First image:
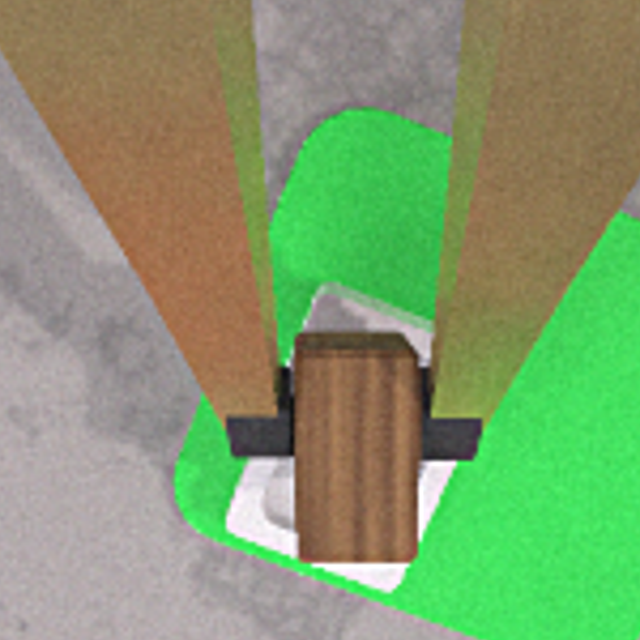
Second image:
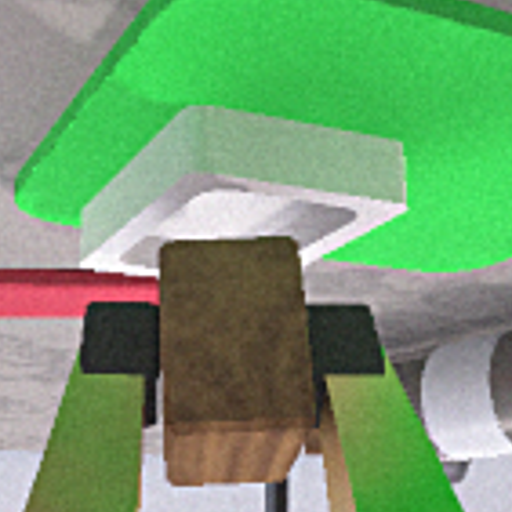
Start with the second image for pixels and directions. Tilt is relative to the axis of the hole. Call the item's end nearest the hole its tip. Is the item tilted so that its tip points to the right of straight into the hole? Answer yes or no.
no
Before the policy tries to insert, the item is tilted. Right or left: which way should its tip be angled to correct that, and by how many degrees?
Right, 3.7 degrees
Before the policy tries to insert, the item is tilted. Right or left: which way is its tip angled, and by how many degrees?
Left, 3.7 degrees
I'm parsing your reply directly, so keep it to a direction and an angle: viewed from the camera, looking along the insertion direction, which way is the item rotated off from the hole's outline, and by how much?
counterclockwise 21.8°
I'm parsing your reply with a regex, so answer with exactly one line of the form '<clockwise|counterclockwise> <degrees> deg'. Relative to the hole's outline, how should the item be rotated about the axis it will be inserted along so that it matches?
clockwise 21.8 deg
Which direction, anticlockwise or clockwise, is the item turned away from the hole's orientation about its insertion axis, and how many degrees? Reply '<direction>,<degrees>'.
anticlockwise,21.8
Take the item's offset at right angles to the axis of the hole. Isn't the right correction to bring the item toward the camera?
No
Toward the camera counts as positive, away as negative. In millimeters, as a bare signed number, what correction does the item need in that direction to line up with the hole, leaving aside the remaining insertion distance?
-6
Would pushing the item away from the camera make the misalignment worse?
No
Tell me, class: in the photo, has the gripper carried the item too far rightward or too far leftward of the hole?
It has carried it too far leftward.
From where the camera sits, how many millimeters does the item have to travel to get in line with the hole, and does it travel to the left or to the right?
1 mm, to the right
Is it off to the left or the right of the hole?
left
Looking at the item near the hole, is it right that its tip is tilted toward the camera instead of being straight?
No
